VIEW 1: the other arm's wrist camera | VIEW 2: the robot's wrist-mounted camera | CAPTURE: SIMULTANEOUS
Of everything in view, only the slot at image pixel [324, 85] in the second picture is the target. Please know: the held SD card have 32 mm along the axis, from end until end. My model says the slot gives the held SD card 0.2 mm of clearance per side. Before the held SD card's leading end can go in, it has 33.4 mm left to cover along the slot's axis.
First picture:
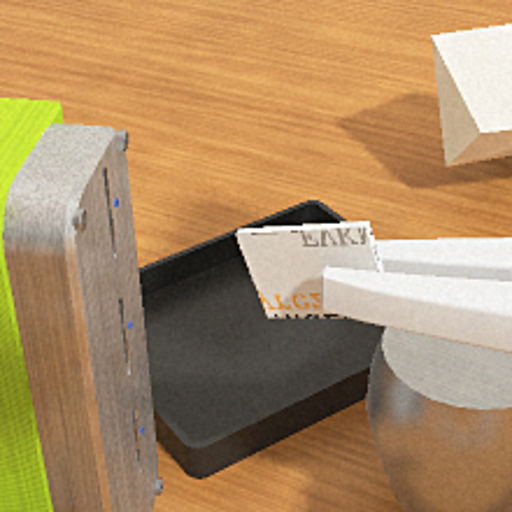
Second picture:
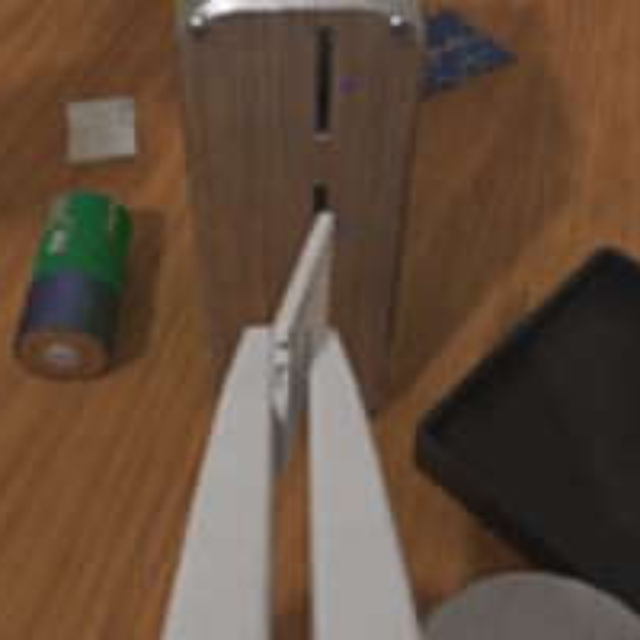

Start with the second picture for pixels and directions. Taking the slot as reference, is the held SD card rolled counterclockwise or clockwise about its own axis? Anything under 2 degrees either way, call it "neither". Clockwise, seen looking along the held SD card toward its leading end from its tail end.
neither
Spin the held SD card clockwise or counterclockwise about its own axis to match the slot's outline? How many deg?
0 degrees
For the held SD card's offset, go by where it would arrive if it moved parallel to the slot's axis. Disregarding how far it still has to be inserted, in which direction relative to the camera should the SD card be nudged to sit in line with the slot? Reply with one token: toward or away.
toward
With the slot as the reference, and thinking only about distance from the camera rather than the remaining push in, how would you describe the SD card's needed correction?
Closer to the camera
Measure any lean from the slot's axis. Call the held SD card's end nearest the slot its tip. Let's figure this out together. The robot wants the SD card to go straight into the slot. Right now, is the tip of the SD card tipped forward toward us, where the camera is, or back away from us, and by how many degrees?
Back away from us, 19 degrees.
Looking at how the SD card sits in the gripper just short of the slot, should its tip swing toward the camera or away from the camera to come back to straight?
Its tip should swing 19° toward the camera.
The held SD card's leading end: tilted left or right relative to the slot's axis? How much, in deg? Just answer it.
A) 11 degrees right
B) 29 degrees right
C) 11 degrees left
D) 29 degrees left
A
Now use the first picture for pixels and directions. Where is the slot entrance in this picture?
[110, 212]
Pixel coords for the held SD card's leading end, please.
[253, 274]
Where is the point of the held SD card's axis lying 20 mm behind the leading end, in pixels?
[331, 271]
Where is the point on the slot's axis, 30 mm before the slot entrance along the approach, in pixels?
[237, 223]
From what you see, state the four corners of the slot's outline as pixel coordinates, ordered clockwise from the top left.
[106, 165], [117, 252], [114, 258], [103, 170]
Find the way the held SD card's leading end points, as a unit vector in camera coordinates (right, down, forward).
[-0.84, 0.04, 0.55]
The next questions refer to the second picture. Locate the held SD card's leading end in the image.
[323, 278]
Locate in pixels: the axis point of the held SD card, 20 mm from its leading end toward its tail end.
[297, 350]
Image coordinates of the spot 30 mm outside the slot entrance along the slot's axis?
[330, 205]
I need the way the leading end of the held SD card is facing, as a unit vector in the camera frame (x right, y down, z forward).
[0.21, -0.43, 0.88]
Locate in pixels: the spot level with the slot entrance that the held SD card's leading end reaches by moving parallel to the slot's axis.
[317, 142]
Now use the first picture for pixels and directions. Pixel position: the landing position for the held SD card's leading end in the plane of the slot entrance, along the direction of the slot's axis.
[115, 261]
